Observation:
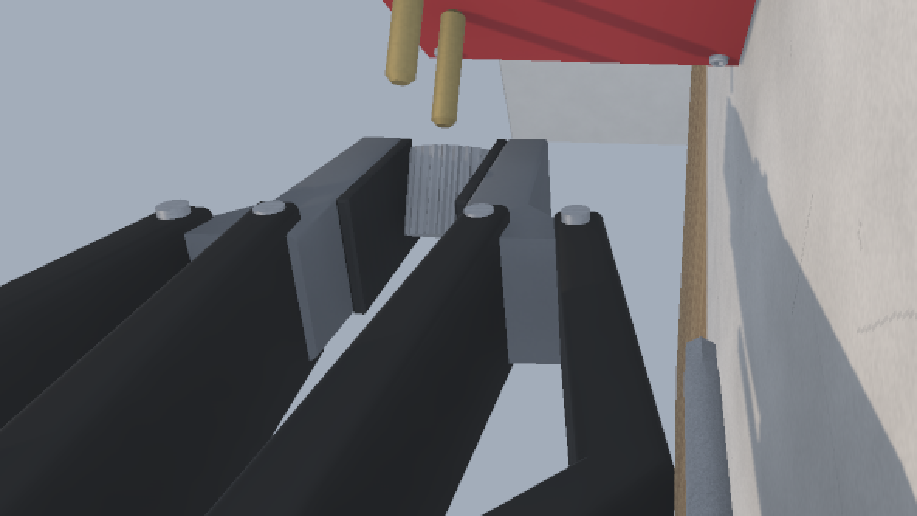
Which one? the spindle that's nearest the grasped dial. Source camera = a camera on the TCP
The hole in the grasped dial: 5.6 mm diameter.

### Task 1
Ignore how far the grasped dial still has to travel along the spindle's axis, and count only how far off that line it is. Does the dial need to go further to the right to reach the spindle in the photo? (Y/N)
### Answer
N
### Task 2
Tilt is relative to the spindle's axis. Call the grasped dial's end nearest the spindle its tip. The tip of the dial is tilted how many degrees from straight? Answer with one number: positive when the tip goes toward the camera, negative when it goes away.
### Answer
+4.6°
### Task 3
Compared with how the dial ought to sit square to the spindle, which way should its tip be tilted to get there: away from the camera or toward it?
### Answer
Away from the camera
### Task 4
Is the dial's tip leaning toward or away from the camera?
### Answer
It's leaning toward the camera.
